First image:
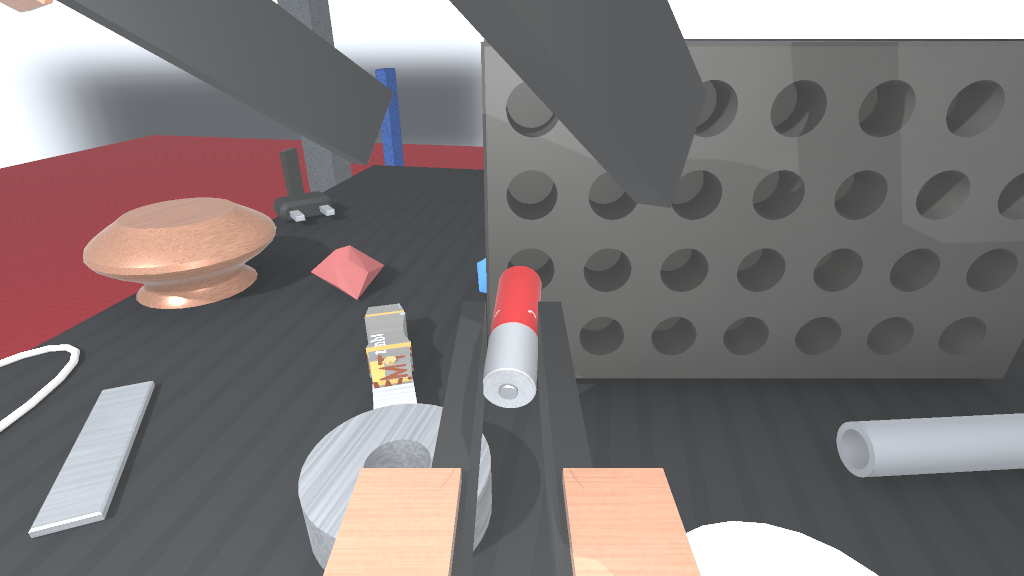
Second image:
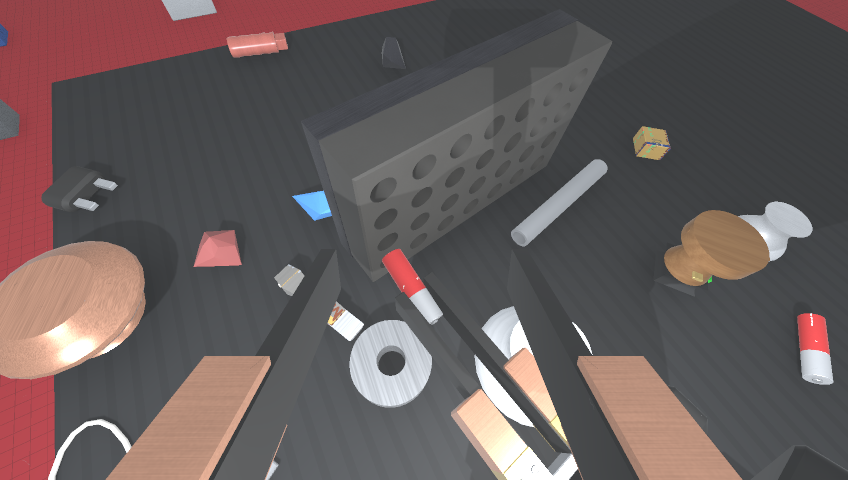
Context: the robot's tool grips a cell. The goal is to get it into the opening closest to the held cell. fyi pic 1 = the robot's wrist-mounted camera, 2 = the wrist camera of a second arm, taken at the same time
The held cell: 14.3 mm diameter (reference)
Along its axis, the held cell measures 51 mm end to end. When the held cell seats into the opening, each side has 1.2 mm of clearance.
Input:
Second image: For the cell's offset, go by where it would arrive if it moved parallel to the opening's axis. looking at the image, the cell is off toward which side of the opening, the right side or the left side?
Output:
the left side
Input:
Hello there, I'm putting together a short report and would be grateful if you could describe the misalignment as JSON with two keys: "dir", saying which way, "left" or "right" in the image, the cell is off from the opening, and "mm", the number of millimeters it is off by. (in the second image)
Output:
{"dir": "left", "mm": 3.8}
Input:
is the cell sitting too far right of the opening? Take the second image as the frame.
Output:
no
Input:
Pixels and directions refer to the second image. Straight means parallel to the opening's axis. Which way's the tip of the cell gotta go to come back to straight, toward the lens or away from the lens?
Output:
Away
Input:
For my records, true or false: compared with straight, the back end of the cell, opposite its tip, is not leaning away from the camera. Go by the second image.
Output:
False
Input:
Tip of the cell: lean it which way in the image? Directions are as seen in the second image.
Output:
Left
